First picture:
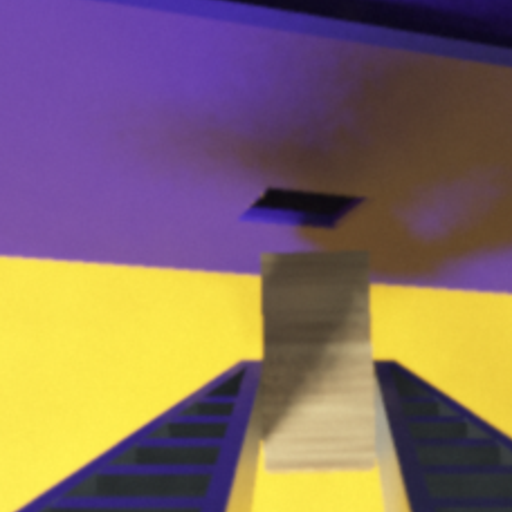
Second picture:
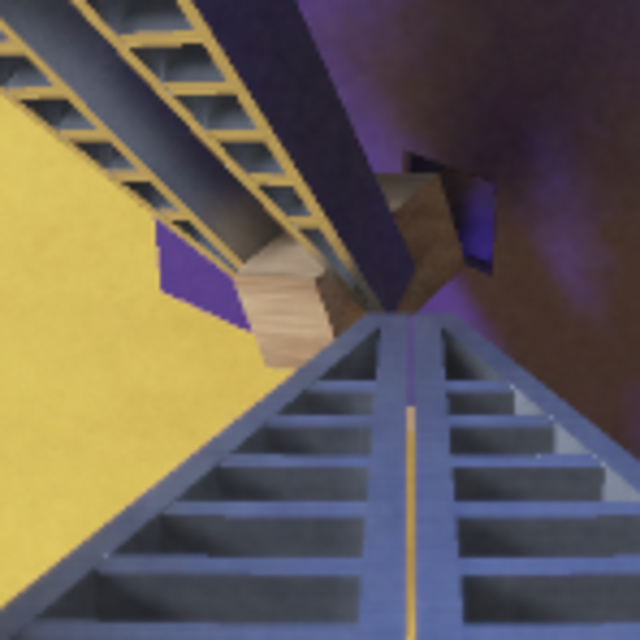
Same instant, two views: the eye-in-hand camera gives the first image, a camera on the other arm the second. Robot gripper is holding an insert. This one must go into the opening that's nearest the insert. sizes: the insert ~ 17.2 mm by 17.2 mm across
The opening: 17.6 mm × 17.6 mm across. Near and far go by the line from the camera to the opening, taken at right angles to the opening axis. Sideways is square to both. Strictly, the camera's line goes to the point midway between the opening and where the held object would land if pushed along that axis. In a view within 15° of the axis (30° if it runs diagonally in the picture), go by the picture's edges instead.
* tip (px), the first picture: (314, 264)
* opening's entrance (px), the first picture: (304, 209)
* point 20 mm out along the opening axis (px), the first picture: (306, 322)
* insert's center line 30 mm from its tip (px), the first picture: (319, 444)
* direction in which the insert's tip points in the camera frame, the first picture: [-0.03, -0.99, 0.17]
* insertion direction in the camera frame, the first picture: [-0.01, -0.98, 0.18]
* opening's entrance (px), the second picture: (447, 212)
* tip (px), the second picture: (411, 218)
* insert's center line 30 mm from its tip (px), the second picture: (305, 311)
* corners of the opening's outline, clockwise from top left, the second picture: (406, 153), (492, 187), (488, 271), (405, 237)
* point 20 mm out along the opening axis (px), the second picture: (381, 268)
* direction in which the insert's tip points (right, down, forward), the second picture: [0.55, -0.50, 0.67]
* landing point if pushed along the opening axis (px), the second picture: (447, 188)
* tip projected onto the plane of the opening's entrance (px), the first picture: (313, 201)
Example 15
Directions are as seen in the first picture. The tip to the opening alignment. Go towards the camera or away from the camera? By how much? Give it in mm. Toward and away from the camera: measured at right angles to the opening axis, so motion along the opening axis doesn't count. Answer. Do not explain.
away, 5 mm
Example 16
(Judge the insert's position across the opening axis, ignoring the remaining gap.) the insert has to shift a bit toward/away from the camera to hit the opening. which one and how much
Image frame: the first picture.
away, 5 mm
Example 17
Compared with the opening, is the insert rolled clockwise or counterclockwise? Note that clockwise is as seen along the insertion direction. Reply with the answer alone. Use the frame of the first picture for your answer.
counterclockwise
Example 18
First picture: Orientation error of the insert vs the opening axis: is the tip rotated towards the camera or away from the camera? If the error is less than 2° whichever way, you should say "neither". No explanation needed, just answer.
neither
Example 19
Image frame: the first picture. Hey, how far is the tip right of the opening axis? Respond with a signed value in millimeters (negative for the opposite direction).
+2
